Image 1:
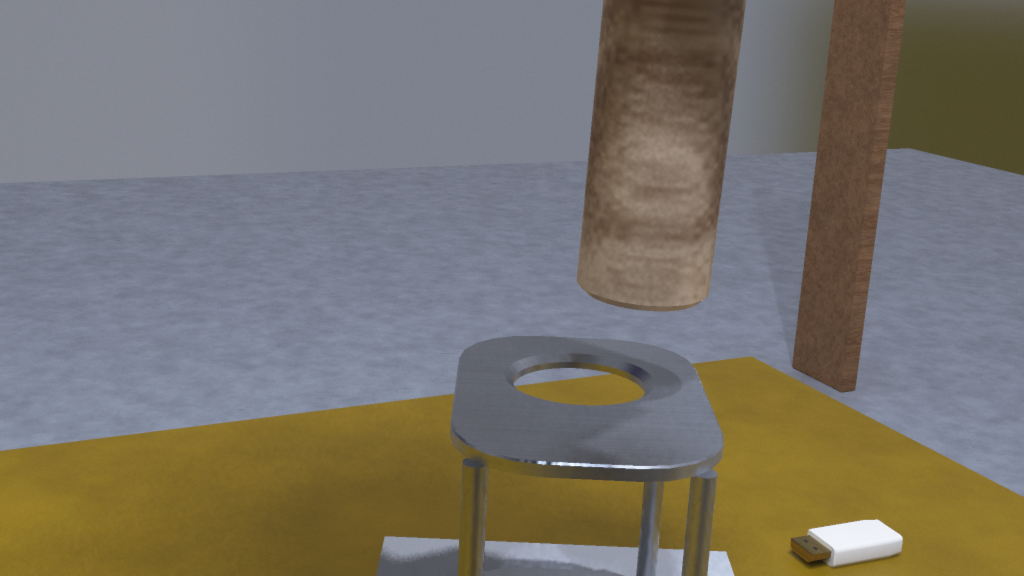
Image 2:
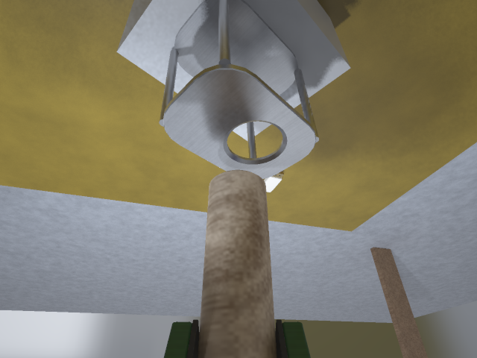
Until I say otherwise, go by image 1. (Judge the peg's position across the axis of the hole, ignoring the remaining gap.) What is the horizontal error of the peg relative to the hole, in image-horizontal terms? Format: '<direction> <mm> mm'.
right 12 mm
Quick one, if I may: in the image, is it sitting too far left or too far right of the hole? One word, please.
right
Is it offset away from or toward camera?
Toward
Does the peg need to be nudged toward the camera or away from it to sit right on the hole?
Away from it
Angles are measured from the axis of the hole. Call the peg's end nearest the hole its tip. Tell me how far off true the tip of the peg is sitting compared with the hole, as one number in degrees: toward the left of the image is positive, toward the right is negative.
2°
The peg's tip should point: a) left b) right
b
